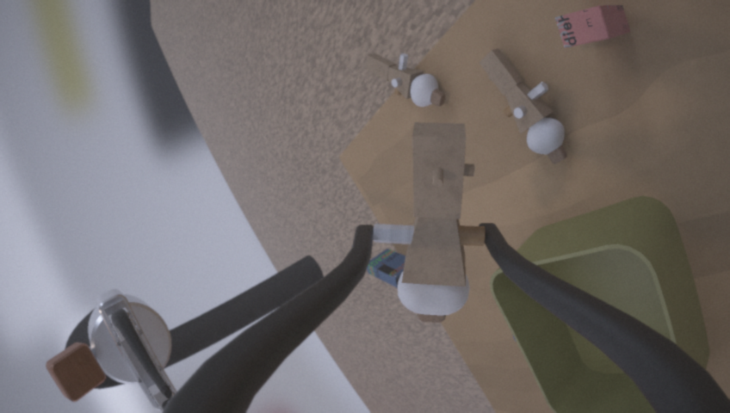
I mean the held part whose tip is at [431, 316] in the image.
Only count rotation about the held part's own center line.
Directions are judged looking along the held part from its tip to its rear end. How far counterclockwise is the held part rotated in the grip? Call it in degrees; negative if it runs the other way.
8
